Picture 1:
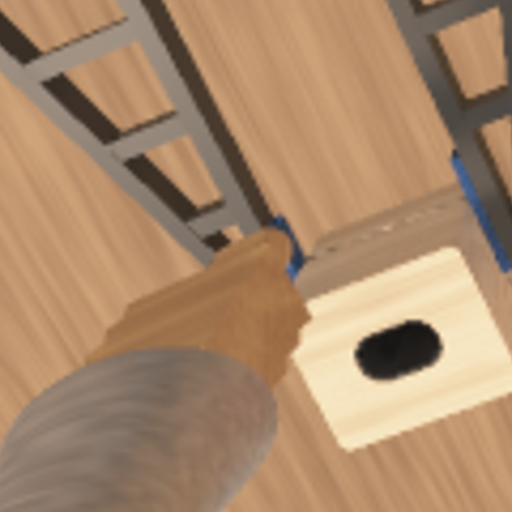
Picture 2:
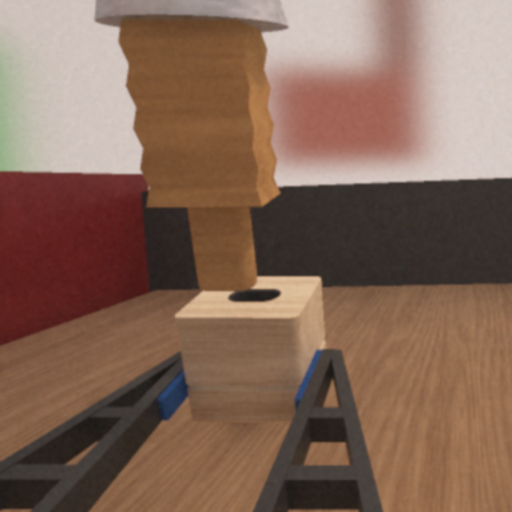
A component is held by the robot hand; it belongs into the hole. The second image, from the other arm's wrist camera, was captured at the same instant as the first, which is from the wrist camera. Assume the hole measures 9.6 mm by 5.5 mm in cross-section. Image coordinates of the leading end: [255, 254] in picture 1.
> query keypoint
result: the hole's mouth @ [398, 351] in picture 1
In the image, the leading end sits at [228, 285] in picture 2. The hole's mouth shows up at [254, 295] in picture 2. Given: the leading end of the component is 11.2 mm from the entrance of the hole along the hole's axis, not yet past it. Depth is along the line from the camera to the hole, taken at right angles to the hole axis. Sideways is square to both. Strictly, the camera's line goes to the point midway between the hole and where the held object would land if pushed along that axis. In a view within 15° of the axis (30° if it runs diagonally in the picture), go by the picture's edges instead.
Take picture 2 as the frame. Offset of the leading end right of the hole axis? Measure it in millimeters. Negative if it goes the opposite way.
-4
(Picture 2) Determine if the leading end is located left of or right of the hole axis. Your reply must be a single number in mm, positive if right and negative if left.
-4
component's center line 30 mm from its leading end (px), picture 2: [202, 80]
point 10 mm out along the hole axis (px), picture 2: [249, 248]
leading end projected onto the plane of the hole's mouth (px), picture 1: [280, 213]
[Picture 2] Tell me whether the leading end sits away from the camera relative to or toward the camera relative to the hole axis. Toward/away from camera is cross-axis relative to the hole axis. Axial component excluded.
toward
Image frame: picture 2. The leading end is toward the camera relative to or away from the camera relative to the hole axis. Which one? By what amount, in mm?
toward, 20 mm
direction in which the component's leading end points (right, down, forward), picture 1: [0.04, -0.31, 0.95]
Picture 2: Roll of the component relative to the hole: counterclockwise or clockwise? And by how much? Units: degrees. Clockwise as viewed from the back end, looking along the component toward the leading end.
counterclockwise, 2 degrees
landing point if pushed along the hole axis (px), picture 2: [237, 350]
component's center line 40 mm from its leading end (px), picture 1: [123, 466]
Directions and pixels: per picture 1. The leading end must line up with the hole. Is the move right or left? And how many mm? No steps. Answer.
right, 18 mm
